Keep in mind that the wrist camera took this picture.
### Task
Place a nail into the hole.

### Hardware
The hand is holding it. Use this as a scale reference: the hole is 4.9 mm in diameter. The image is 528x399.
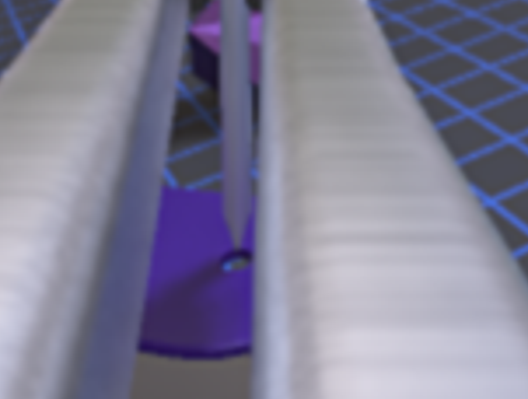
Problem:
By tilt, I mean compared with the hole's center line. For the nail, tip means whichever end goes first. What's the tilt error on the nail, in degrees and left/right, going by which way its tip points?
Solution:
5.9° left
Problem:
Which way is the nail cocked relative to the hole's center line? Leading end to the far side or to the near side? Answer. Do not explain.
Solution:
far side
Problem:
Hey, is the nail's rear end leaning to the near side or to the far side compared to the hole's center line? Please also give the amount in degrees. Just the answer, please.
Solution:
9.2 degrees to the near side
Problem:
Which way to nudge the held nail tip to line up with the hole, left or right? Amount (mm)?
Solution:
0.3 mm left
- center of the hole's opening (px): (236, 259)
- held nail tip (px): (237, 247)
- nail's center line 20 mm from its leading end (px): (236, 123)
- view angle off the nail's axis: 49.0 degrees
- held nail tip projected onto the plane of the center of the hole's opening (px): (238, 257)
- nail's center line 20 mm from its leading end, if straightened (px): (219, 112)
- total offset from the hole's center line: 0.3 mm
